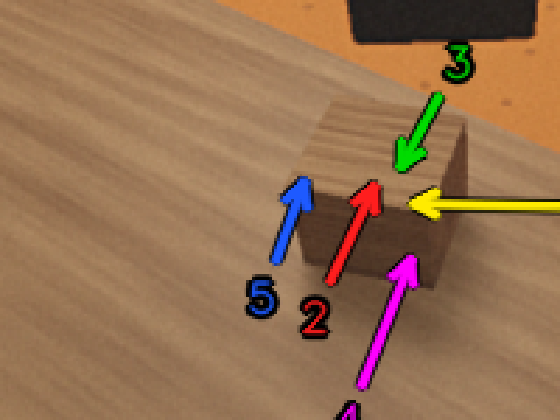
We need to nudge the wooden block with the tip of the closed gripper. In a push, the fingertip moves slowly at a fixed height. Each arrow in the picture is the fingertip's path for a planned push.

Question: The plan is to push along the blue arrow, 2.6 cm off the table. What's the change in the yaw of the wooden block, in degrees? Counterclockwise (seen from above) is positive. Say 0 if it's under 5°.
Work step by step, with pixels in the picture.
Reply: The push goes from [276, 260] to [303, 182].
In the picture, it goes mostly up.
The center of mass is at [384, 191]. Projected to the push's height, it's at [381, 169].
The push's line passes left of the center of mass.
Pushing up, left of the center of mass, turns it clockwise.
Answer: -31
